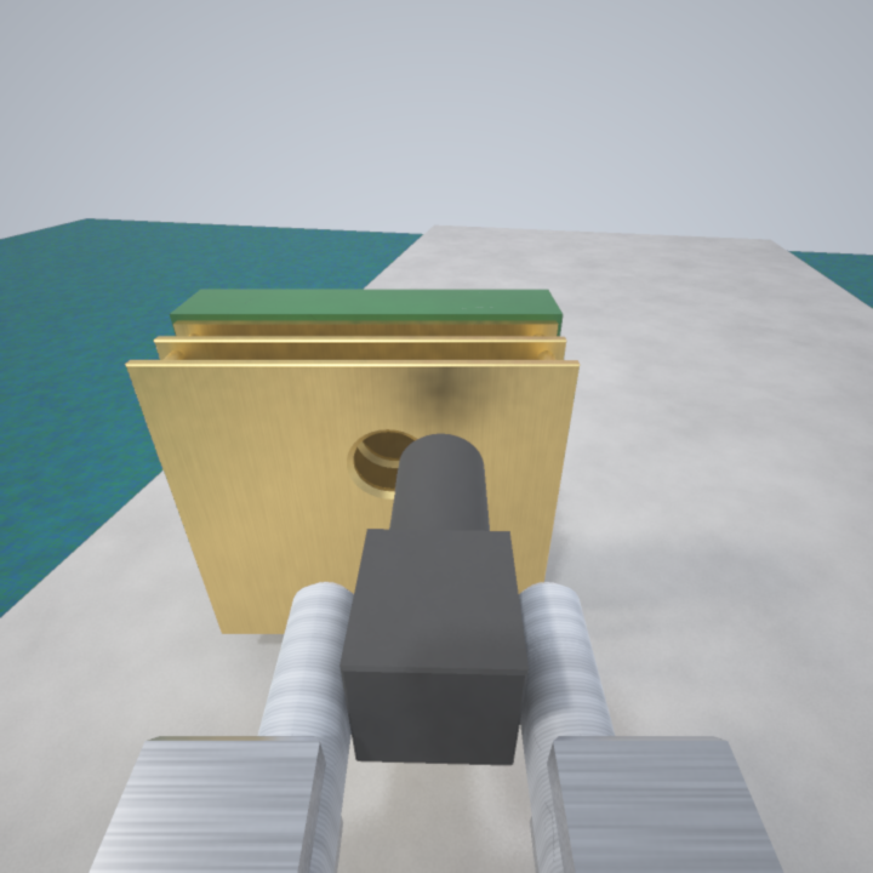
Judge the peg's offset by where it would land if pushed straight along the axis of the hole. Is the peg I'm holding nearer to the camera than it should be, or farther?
It's nearer than it should be.
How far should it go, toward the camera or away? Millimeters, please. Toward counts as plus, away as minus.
-14 mm
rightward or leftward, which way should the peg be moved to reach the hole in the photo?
leftward
